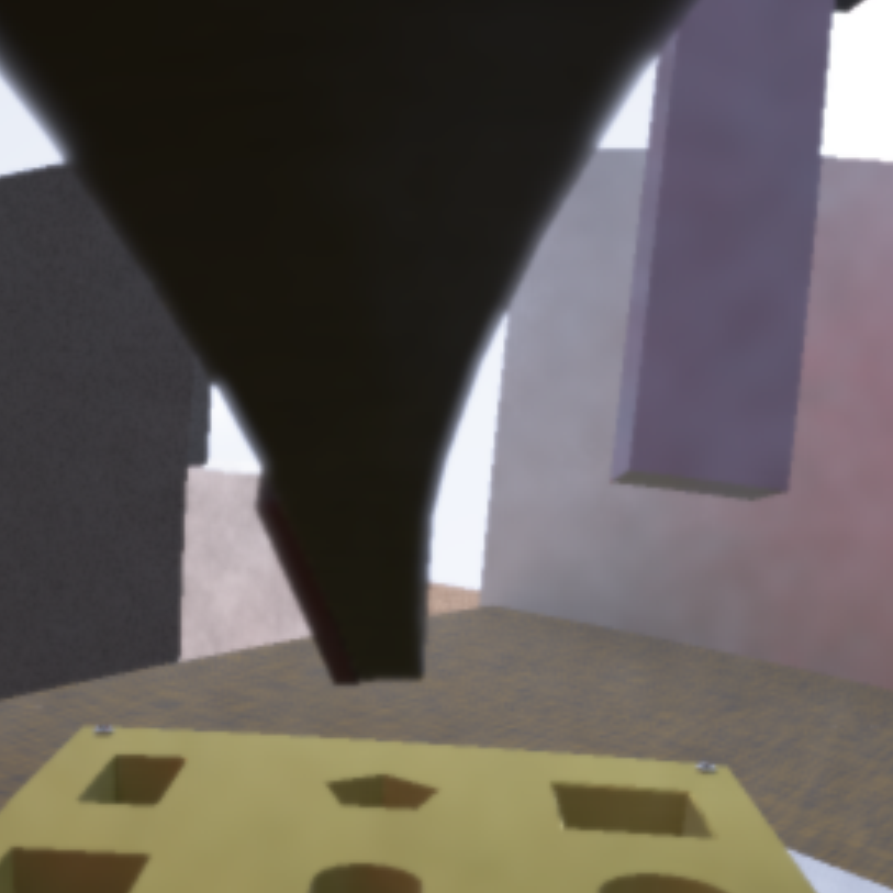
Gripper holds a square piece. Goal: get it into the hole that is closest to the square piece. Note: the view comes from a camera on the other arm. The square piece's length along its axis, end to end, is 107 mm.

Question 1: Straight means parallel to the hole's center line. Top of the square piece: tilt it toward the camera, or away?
Toward

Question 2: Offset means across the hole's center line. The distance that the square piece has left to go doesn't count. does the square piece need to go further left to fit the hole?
yes

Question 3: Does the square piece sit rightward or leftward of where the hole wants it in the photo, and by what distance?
Rightward, 4.0 mm
